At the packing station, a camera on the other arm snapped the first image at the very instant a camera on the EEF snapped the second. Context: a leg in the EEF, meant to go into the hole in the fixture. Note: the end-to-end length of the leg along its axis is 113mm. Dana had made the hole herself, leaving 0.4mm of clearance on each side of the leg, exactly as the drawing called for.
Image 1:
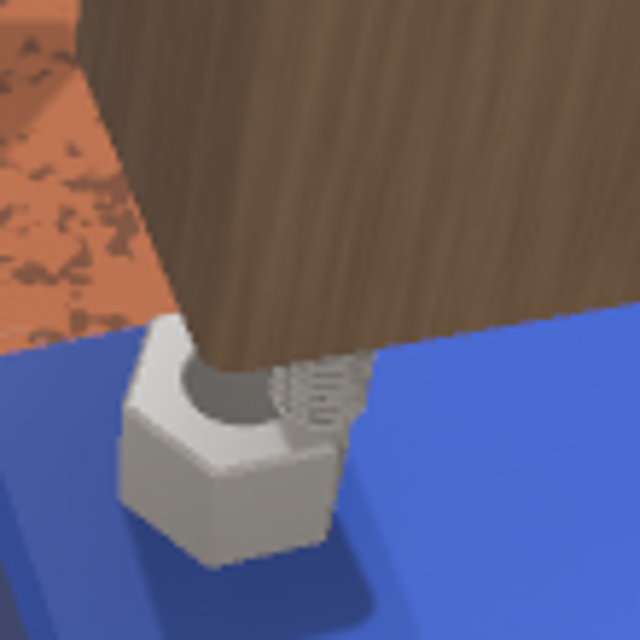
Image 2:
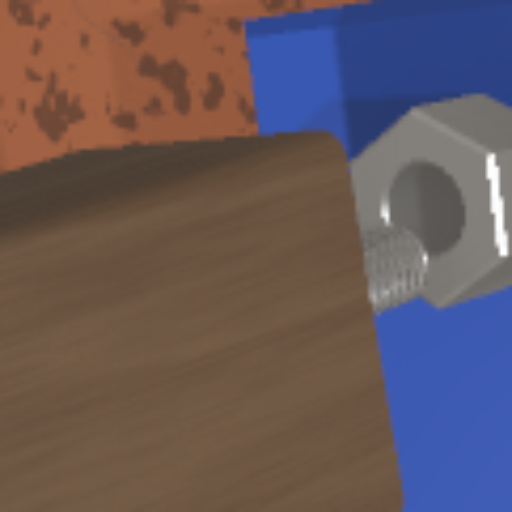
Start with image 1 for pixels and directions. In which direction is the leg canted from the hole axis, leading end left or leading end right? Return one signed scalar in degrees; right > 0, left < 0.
-3
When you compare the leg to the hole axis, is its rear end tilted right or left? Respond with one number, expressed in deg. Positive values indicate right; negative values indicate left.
3
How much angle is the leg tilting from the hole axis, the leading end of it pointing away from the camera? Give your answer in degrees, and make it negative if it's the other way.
0
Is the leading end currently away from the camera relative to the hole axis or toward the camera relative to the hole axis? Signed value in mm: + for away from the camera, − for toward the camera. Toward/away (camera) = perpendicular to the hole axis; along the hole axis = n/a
-1
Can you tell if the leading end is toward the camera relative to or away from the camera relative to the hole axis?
toward
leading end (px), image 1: (317, 395)
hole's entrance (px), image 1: (242, 379)
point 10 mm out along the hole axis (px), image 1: (251, 264)
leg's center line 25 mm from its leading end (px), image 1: (379, 86)
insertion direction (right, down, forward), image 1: [-0.06, 0.64, 0.76]
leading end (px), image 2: (398, 262)
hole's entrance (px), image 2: (422, 209)
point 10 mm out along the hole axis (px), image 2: (339, 231)
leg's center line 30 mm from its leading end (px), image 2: (123, 364)
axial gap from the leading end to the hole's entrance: 0 mm
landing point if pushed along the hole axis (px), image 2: (401, 261)
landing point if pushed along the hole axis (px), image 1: (316, 398)
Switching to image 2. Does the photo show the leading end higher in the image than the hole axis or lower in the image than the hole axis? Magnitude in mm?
lower, 3 mm
